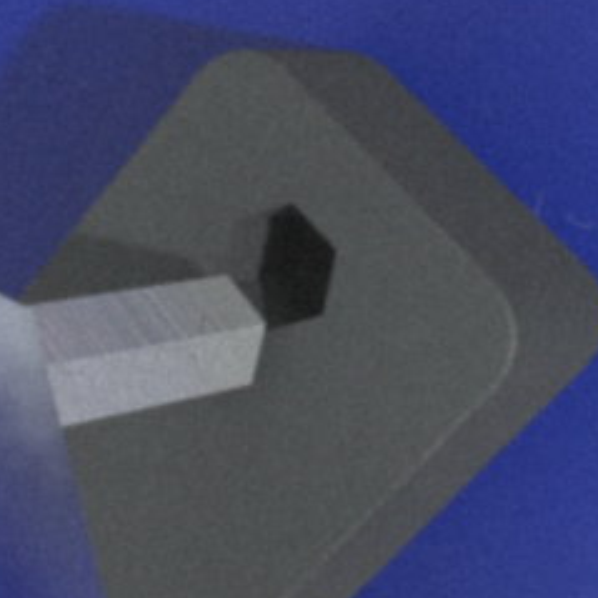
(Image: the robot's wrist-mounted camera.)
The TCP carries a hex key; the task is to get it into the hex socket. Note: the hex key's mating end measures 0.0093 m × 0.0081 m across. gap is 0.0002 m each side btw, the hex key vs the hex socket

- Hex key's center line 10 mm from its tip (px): (136, 349)
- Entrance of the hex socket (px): (278, 267)

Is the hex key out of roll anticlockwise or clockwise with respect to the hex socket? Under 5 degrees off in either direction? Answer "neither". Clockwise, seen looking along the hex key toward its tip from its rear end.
neither

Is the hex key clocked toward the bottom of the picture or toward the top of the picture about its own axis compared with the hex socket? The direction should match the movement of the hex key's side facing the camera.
Down

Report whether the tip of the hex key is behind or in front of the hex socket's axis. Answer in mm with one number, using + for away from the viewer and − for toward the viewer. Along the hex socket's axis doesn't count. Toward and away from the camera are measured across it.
+4.6
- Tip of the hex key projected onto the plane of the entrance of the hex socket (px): (232, 331)
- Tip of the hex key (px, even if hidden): (216, 334)
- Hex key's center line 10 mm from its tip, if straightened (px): (143, 347)
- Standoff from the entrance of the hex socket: 2.3 mm

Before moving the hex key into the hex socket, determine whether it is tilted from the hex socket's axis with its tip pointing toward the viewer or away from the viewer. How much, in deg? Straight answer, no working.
3 degrees toward

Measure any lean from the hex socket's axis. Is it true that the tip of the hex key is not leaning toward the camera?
No
